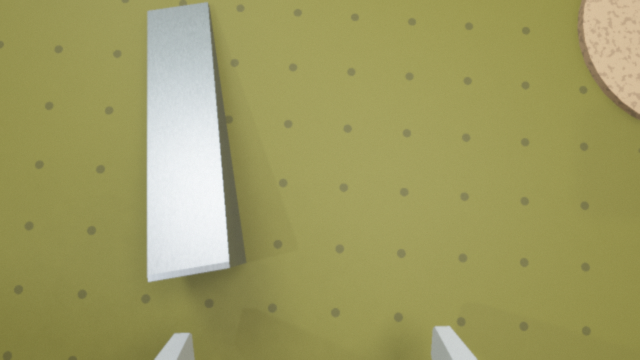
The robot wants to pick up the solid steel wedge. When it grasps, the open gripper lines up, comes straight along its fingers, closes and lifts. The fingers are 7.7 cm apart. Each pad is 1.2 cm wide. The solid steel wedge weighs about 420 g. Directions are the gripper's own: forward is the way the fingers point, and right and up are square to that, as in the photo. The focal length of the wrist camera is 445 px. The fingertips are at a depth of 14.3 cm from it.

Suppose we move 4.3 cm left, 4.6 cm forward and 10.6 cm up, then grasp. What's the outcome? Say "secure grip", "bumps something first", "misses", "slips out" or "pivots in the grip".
misses

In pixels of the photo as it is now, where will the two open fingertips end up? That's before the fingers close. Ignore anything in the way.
(74, 5) and (295, 3)

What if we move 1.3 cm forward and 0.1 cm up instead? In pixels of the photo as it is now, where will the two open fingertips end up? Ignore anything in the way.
(202, 320) and (422, 314)
